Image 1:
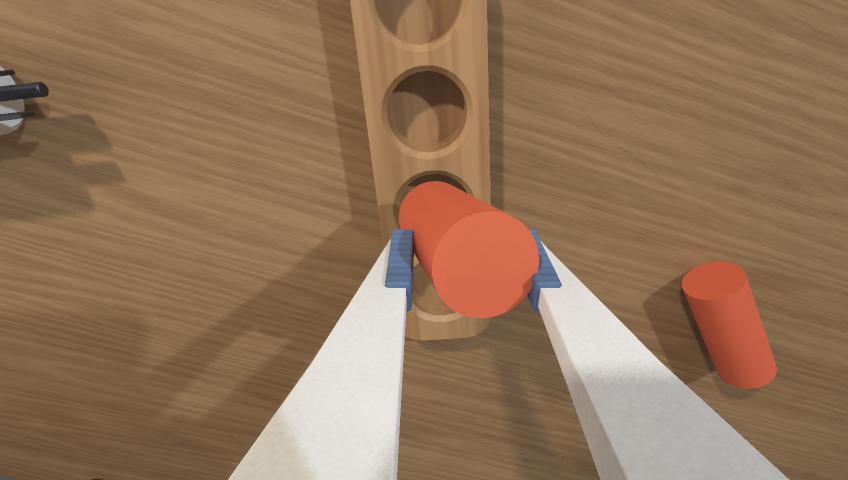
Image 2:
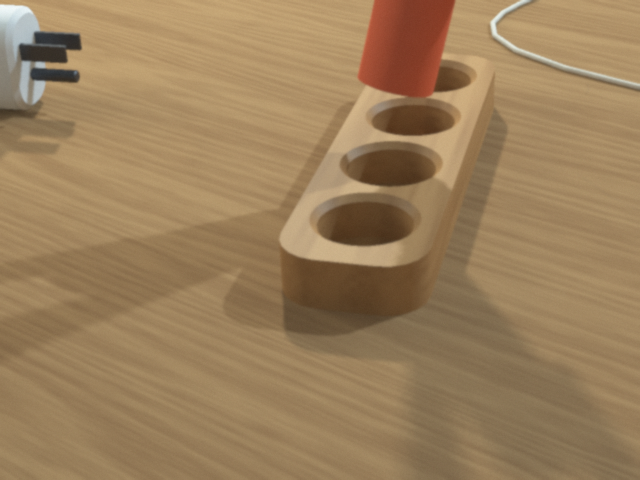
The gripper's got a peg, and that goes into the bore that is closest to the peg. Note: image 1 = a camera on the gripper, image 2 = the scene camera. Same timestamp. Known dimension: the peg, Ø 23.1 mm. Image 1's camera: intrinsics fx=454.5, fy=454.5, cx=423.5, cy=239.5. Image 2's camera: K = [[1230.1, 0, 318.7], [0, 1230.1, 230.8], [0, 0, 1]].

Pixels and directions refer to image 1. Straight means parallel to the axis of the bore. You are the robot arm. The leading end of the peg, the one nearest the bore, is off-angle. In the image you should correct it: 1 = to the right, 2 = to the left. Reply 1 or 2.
1
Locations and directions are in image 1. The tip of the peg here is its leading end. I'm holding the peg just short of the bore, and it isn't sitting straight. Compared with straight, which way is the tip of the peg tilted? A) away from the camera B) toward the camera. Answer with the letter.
A
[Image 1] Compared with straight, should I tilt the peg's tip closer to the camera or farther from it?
Closer to the camera.
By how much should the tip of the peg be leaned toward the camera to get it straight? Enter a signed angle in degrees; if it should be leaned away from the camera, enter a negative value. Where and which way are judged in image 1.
12°
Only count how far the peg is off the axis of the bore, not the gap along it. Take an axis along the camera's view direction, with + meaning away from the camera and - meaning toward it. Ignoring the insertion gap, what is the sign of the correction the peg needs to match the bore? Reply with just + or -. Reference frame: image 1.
+
